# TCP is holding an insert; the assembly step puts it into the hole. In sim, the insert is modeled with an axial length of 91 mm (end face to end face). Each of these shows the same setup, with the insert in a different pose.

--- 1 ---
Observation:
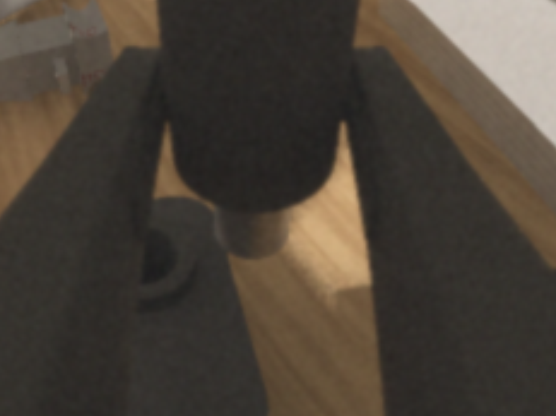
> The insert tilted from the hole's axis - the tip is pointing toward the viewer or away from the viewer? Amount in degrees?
Away, 4°
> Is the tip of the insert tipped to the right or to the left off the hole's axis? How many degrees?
0°
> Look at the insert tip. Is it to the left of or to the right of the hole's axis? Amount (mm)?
Right, 19.5 mm
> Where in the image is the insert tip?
x=252, y=231
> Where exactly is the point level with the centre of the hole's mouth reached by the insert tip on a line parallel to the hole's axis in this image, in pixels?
x=252, y=256

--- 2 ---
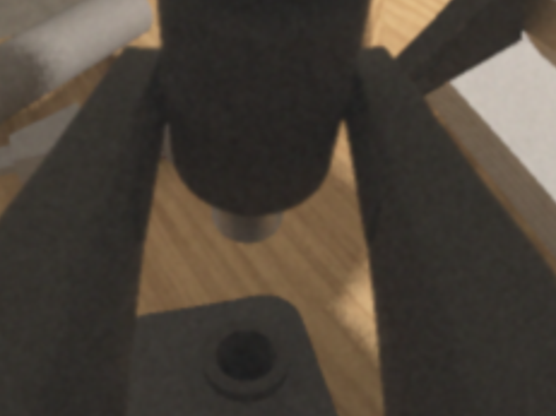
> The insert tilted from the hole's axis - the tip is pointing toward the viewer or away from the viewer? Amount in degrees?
Away, 12°
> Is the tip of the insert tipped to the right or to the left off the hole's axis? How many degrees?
Left, 2°
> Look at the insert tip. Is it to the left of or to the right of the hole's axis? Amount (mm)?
Right, 0.8 mm
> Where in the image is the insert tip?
x=247, y=213
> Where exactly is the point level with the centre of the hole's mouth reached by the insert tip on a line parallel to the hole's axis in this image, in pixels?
x=248, y=322

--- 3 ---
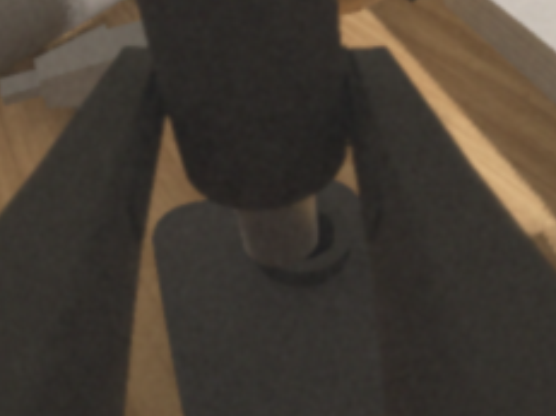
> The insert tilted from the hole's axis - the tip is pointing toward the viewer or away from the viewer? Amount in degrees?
0°
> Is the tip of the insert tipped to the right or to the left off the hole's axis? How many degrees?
Right, 5°
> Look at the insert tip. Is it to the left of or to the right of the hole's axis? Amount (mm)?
Left, 3.7 mm
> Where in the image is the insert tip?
x=281, y=238
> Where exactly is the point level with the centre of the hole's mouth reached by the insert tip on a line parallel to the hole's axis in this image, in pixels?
x=282, y=275

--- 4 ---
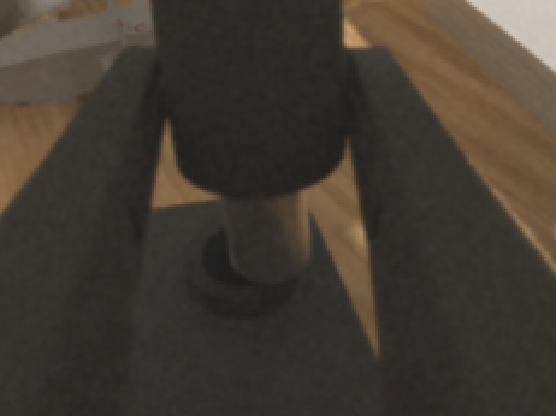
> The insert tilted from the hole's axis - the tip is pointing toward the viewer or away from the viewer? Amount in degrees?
Toward, 9°
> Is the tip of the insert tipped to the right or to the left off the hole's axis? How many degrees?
Right, 5°
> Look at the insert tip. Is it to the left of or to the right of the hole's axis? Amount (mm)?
Right, 4.6 mm
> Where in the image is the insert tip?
x=270, y=257
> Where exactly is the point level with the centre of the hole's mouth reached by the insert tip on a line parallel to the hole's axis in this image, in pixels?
x=270, y=261
